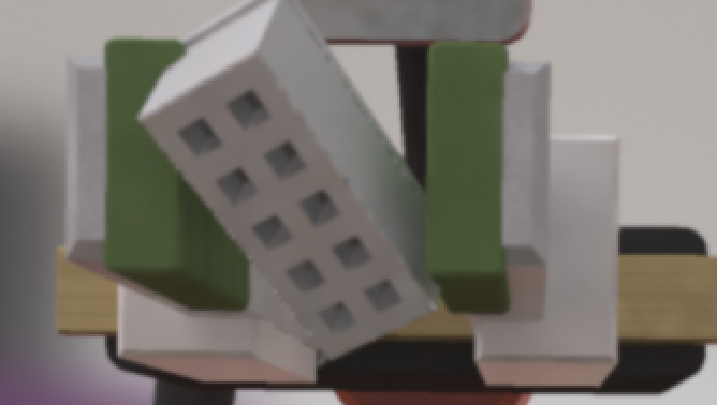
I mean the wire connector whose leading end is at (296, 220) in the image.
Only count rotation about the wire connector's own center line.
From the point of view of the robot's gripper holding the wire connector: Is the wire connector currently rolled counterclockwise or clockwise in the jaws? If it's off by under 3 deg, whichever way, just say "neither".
clockwise
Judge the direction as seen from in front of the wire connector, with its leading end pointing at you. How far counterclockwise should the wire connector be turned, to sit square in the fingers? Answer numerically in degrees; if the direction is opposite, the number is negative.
-29
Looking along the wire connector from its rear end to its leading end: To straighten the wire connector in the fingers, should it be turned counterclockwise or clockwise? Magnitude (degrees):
counterclockwise, 29 deg
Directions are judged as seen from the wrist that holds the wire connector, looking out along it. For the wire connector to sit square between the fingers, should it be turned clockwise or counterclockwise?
counterclockwise
